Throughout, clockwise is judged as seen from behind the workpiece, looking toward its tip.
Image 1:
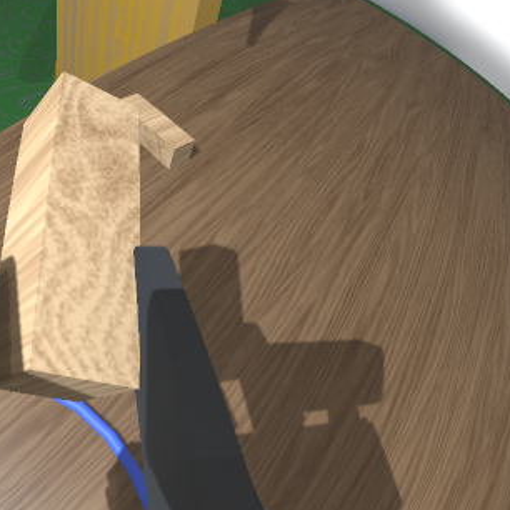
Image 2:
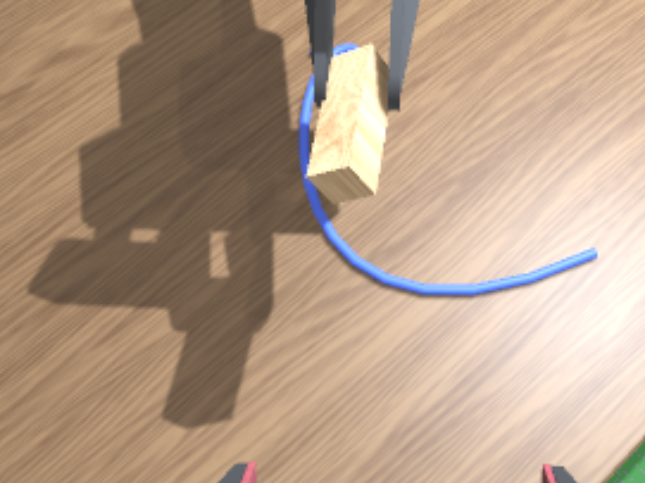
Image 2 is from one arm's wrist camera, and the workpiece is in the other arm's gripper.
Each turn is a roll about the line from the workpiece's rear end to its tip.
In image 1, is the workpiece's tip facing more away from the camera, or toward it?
Away
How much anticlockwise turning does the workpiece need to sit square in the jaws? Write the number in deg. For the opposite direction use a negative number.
+29
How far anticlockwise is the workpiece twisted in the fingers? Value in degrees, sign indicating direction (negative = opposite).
-29
